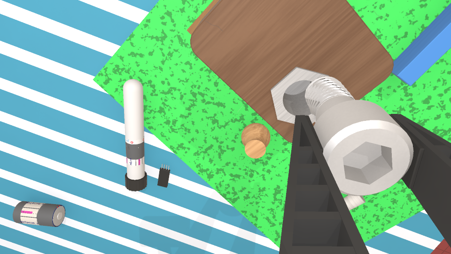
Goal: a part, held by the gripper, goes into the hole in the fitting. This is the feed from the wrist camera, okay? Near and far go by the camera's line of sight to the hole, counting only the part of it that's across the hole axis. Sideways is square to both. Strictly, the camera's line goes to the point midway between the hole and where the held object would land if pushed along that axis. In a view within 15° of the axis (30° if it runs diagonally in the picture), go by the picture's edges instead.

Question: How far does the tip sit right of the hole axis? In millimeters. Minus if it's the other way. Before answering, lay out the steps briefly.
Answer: Tip at (323, 93), hole at (302, 98)
Gap along the axis ≈ 2.1 mm
Pushed straight in, it lands at (322, 92)
Its miss has a component of 21.2 px right
Scale that way ≈ 1.97 px/mm
Offset = 21.2 / 1.97 = 10.8 mm
Final answer: +10.8
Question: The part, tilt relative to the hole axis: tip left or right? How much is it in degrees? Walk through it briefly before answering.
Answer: Tip at (323, 93)
50 mm back along its center line: (354, 142)
If it were straight, that would be at (354, 142)
The difference has a component of 0.0 px left
At about 2.8 px/mm, that's 0.0 / 2.8 = 0.0 mm
Its rear end leans asin(0.0 / 50) = 0° that way
Final answer: 0 deg
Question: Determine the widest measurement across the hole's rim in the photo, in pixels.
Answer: 40
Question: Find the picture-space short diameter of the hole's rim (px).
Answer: 35
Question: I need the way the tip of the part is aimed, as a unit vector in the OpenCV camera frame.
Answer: [0.05, -0.46, 0.89]
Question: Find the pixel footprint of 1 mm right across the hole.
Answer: 1.9
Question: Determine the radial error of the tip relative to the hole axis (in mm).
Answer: 10.9
